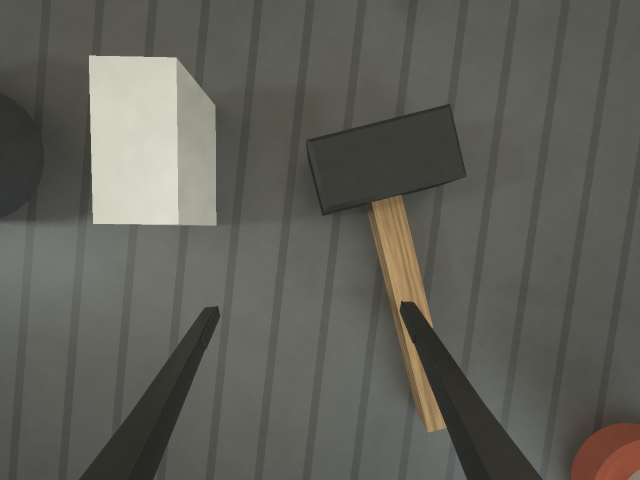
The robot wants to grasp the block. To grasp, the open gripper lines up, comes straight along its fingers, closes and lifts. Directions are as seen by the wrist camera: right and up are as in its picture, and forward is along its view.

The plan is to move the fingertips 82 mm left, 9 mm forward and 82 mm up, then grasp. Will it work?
Yes

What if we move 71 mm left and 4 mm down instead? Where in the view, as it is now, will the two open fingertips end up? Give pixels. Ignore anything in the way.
(96, 317) and (279, 313)

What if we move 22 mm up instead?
(219, 272) and (400, 268)

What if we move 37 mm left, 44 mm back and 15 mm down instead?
(93, 373) and (344, 366)
